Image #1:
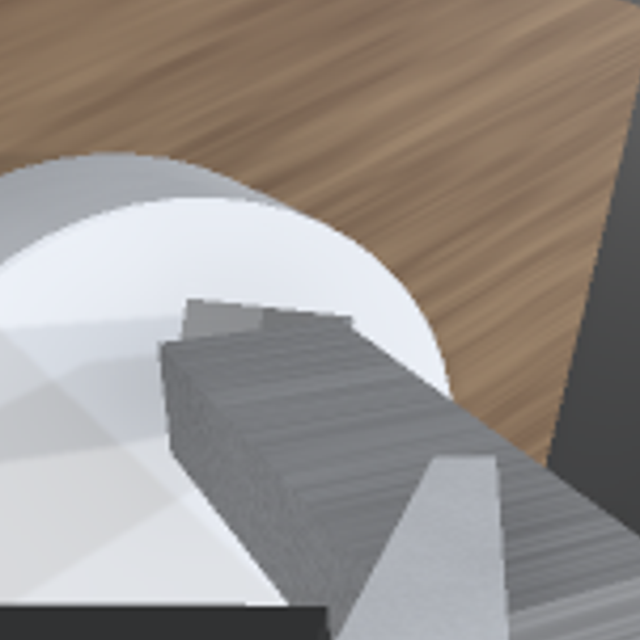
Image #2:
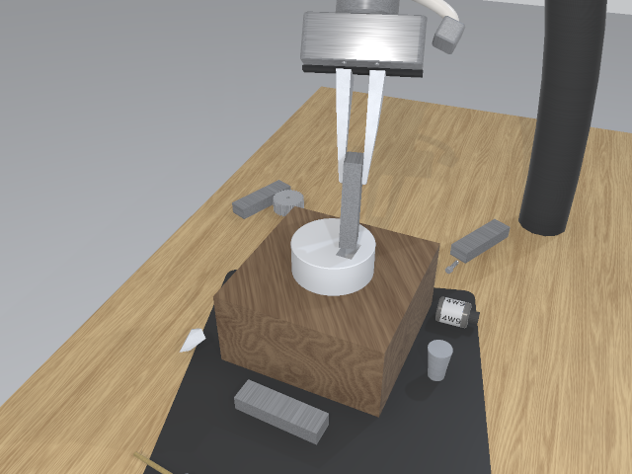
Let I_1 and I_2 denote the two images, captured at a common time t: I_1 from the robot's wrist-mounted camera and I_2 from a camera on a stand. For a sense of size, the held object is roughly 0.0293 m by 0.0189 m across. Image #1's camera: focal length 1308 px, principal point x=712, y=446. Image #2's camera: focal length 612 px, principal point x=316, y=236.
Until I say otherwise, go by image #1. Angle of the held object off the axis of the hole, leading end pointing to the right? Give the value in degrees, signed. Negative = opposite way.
+5

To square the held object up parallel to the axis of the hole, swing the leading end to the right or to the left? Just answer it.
Left

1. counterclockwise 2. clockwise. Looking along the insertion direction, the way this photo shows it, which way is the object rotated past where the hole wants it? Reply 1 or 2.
1

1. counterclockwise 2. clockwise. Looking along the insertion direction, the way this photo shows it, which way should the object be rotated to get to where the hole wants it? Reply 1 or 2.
2

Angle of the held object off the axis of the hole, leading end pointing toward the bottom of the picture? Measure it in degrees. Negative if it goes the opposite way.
+1
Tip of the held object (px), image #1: x=257, y=384
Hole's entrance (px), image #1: x=264, y=362
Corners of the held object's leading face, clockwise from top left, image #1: x=157, y=343, x=340, y=318, x=346, y=422, x=171, y=453
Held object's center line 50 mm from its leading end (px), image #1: x=371, y=494
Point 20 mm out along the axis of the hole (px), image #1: x=315, y=398
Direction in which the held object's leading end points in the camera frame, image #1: [-0.57, -0.34, 0.75]
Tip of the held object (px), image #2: x=348, y=241
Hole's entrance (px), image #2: x=348, y=249
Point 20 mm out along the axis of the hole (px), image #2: x=349, y=235
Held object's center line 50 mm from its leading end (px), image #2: x=351, y=202
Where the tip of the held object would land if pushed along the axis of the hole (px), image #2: x=348, y=247
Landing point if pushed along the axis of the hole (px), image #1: x=238, y=370

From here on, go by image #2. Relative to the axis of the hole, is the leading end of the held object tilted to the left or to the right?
Left

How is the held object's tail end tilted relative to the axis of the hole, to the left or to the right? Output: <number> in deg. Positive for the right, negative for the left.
+2
